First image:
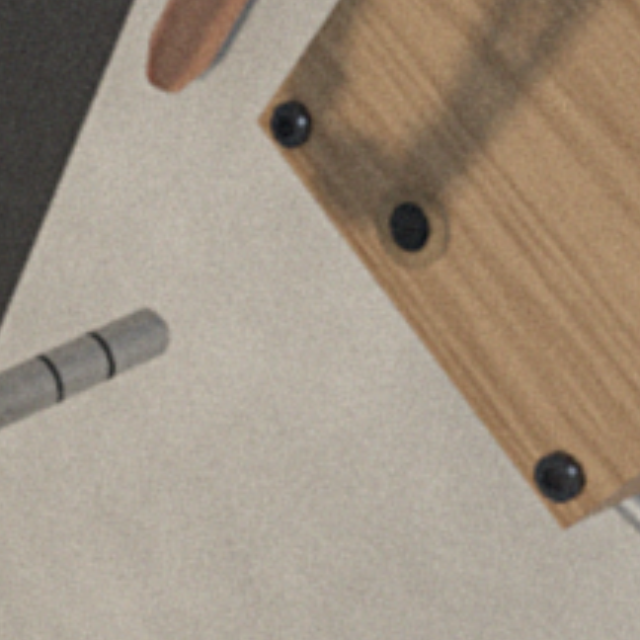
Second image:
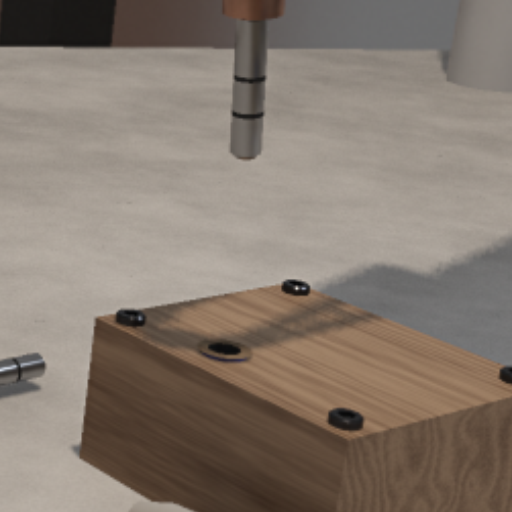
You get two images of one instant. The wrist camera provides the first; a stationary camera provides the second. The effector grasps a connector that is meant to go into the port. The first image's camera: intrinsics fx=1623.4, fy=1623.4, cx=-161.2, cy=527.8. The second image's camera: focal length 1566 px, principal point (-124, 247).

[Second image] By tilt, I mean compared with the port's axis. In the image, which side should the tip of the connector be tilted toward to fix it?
Left
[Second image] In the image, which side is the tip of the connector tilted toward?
Right
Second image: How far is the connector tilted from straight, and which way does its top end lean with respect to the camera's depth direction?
7 degrees, top end toward the camera
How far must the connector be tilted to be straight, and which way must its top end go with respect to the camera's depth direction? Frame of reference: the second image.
7 degrees, top end away from the camera
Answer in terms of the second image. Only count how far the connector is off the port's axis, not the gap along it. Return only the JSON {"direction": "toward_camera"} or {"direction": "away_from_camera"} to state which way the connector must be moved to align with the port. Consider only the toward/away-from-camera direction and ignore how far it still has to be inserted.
{"direction": "away_from_camera"}
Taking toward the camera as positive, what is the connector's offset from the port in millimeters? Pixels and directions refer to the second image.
2 mm
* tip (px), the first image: (158, 328)
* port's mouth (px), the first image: (409, 227)
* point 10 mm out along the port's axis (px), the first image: (356, 245)
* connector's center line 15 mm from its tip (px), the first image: (58, 374)
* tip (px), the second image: (245, 156)
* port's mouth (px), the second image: (224, 349)
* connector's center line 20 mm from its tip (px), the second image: (250, 61)
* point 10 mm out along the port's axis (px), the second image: (230, 305)
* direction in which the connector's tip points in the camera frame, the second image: [0.04, 0.92, 0.39]
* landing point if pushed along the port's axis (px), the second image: (217, 352)
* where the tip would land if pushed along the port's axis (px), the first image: (401, 244)
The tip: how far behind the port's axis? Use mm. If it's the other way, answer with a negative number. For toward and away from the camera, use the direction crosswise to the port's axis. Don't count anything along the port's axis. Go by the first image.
2
